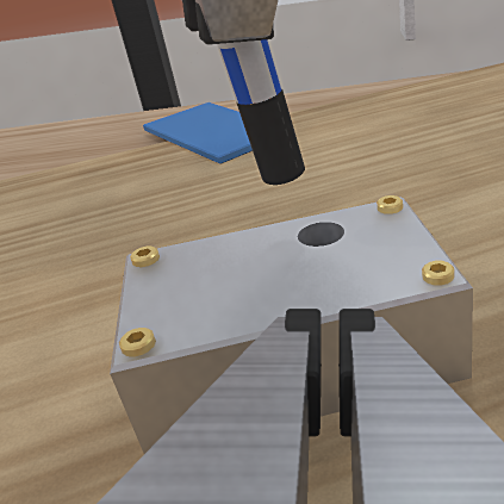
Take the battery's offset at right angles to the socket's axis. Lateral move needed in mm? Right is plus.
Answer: 6.6 mm
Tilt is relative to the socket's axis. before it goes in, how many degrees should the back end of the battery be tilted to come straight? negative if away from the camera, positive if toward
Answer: -2°
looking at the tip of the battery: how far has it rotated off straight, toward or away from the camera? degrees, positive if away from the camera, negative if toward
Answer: +2°
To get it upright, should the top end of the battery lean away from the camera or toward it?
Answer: away
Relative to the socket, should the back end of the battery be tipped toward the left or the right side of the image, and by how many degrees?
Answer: Toward the right side, 7 degrees
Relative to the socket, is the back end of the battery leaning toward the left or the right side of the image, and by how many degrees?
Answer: Toward the left side, 7 degrees
